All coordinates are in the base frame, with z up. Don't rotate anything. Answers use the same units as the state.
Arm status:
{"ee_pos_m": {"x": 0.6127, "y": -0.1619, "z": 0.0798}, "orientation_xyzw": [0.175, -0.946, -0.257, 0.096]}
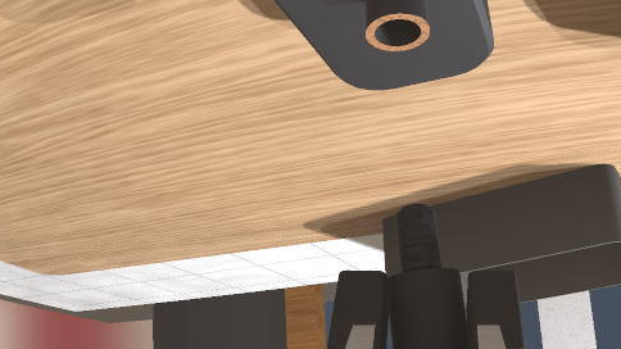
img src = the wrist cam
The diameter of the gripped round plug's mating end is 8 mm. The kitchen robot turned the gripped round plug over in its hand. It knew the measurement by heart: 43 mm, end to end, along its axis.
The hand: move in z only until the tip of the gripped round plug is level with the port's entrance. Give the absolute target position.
{"x": 0.6127, "y": -0.1619, "z": 0.0513}
